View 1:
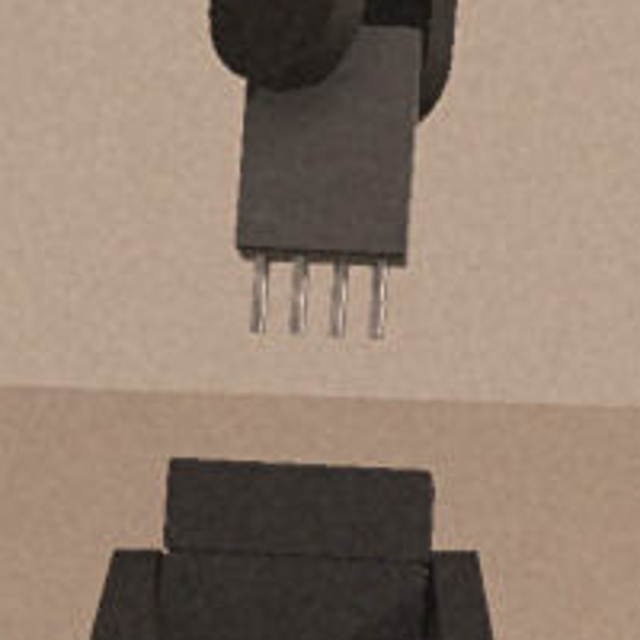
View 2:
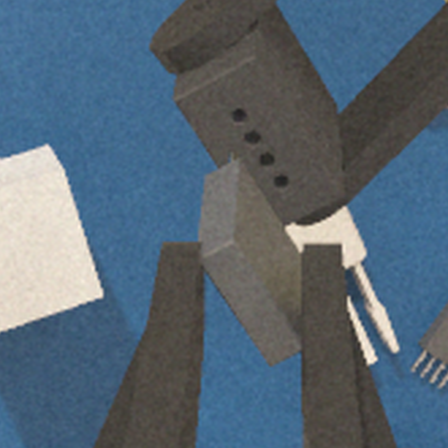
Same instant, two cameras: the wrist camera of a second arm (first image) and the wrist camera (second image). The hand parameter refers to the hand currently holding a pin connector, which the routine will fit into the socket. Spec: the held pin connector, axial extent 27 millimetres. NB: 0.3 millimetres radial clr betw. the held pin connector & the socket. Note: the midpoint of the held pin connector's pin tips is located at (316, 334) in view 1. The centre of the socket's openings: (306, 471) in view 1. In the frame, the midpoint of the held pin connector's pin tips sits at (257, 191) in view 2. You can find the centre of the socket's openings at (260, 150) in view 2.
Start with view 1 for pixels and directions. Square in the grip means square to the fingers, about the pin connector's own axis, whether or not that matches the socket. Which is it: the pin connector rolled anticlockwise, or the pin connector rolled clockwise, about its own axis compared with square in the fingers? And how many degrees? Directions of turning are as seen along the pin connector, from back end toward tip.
30.4 degrees anticlockwise
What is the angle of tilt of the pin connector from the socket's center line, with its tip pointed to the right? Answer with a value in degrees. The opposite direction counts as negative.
-0.4
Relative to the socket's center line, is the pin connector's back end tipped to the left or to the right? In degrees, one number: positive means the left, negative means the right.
-0.4
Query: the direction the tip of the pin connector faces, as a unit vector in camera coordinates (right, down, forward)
[-0.07, 1.00, -0.04]
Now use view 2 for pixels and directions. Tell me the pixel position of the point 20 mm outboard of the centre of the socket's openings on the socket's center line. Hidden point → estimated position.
(257, 223)
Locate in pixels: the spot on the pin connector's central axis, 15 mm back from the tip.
(254, 251)
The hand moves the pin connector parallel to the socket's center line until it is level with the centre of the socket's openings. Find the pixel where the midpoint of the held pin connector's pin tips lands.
(258, 149)
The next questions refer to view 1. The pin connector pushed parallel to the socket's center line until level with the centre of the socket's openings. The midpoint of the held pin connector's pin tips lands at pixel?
(308, 471)
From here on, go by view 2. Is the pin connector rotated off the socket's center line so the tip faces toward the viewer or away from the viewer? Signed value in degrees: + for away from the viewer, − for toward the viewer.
0.4
